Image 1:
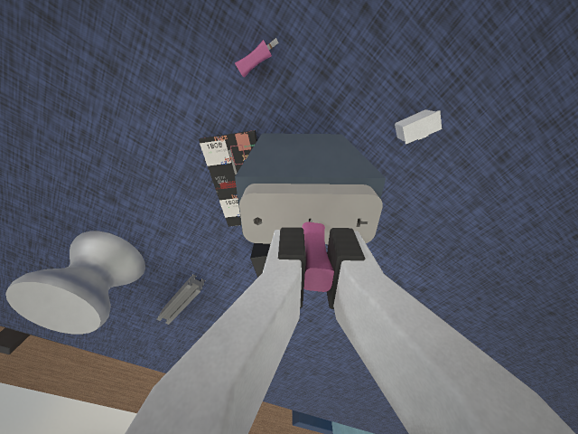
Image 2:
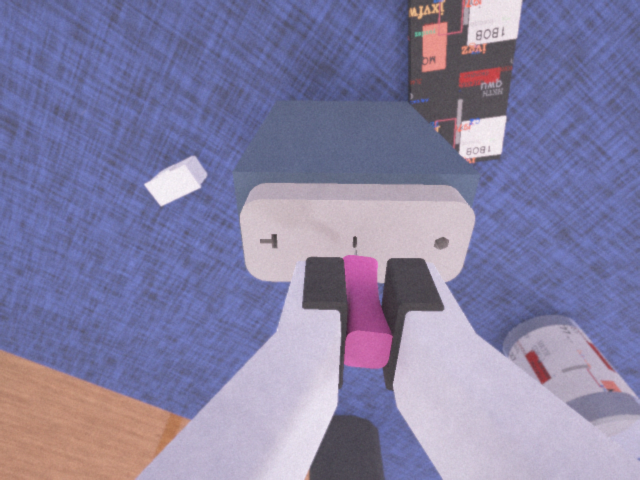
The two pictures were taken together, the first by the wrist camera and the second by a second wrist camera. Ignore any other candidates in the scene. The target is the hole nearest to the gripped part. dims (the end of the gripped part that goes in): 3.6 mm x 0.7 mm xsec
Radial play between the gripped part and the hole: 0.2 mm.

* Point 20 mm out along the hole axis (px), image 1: (313, 248)
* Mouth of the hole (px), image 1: (310, 222)

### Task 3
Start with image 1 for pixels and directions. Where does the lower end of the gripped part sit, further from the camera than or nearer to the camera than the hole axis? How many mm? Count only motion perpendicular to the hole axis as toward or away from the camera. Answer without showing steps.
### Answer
Nearer, 2.0 mm
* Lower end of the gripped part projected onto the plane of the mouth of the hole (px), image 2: (354, 248)

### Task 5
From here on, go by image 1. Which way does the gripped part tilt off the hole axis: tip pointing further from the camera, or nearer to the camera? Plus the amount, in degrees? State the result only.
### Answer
Nearer, 0.3 deg
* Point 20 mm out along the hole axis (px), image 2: (360, 286)
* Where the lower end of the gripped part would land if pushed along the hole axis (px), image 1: (310, 218)
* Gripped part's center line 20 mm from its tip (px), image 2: (361, 301)
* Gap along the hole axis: 3.3 mm
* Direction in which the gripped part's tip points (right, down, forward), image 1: [0.01, -0.53, 0.85]
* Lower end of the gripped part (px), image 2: (355, 254)
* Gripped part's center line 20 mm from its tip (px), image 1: (314, 250)

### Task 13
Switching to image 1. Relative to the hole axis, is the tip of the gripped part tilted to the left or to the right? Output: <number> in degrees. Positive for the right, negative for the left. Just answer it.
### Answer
0.1
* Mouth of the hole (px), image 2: (354, 242)
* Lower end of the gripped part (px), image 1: (310, 222)
